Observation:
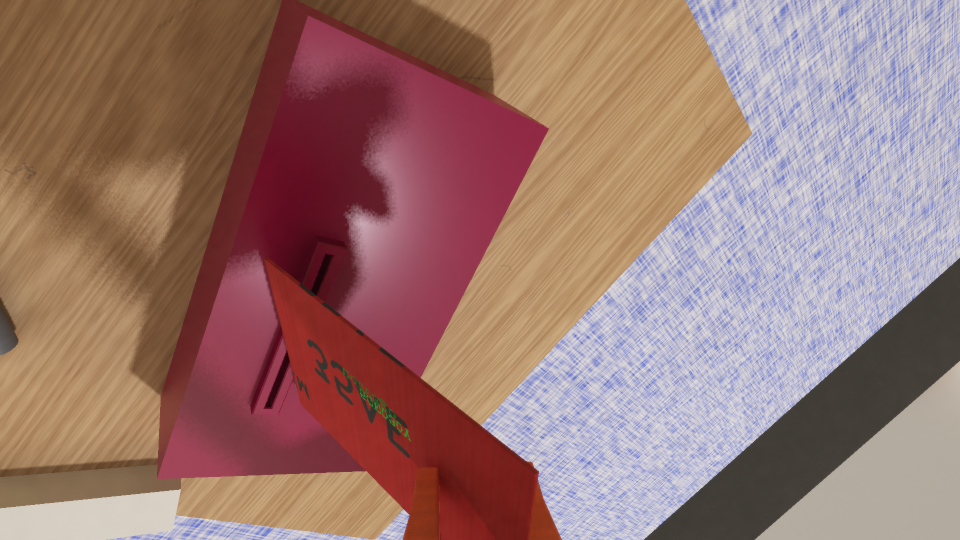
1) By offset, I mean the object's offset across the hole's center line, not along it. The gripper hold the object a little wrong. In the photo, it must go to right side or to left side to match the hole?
Right side

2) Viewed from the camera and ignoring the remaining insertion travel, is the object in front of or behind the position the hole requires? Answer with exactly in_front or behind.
in_front

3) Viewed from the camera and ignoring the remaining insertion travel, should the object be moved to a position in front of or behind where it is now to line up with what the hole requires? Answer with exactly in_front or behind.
behind

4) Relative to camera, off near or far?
Near

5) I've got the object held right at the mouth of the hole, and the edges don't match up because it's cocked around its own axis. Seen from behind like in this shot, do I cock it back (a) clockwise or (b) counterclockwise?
a

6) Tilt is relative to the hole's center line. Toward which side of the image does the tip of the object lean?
Left

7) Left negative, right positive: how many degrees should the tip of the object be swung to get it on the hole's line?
22°
